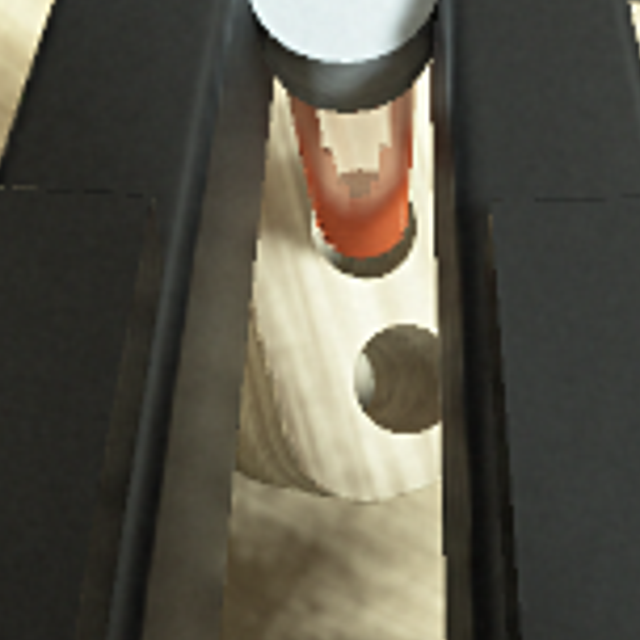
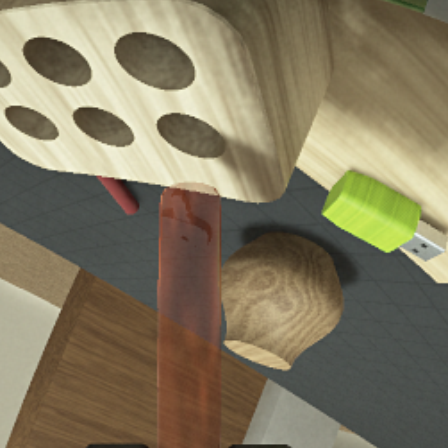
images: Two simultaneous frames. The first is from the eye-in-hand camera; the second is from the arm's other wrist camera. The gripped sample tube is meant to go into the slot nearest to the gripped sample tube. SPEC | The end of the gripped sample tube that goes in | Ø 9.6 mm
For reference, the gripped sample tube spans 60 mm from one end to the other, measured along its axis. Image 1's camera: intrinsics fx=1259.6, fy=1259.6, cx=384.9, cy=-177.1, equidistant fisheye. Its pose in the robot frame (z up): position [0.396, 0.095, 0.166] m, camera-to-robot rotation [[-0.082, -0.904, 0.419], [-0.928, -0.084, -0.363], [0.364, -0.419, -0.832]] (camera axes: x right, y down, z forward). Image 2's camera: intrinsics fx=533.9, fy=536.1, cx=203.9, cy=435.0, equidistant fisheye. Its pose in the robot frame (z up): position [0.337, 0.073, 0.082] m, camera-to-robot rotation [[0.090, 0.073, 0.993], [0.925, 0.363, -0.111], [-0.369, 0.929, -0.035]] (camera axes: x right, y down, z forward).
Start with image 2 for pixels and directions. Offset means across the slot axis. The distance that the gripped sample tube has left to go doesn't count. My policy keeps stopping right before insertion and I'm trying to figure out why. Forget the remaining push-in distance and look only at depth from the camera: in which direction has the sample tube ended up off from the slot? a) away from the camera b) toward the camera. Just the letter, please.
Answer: b

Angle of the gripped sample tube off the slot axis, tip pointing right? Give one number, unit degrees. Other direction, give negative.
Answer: -22
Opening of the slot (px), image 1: (364, 224)
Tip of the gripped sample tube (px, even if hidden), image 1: (361, 215)
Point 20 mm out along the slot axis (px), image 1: (436, 196)
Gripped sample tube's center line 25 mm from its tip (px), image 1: (356, 145)
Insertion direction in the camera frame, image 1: [-0.36, 0.42, 0.83]
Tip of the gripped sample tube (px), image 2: (190, 193)
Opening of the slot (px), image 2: (190, 136)
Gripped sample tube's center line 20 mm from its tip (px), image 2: (189, 314)
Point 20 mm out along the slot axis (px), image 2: (142, 234)
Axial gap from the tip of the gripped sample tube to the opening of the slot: 0.0108 m
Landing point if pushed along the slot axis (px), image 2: (215, 141)
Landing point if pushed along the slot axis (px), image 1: (327, 229)

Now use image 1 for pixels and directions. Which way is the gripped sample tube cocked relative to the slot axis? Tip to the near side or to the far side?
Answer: Far side

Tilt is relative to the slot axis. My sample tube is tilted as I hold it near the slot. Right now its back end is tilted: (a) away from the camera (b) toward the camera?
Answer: b
